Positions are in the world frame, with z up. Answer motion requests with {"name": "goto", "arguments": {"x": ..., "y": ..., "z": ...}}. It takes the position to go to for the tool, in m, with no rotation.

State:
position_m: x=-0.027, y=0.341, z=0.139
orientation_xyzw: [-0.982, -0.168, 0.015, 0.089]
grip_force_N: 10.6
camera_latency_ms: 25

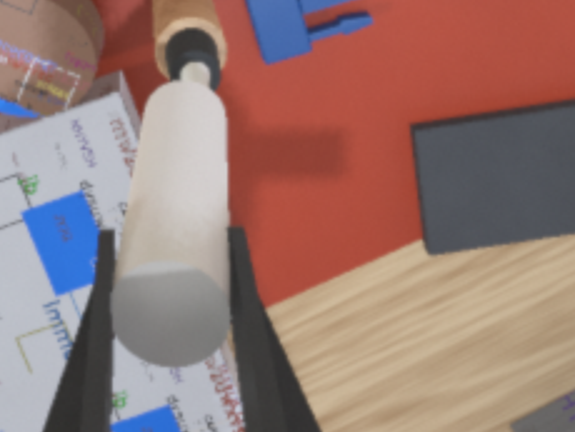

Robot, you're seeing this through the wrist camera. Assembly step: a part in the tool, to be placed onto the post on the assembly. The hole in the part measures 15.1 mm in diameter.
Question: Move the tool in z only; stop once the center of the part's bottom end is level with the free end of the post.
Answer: {"name": "goto", "arguments": {"x": -0.027, "y": 0.341, "z": 0.127}}
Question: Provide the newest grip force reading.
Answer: 10.6 N
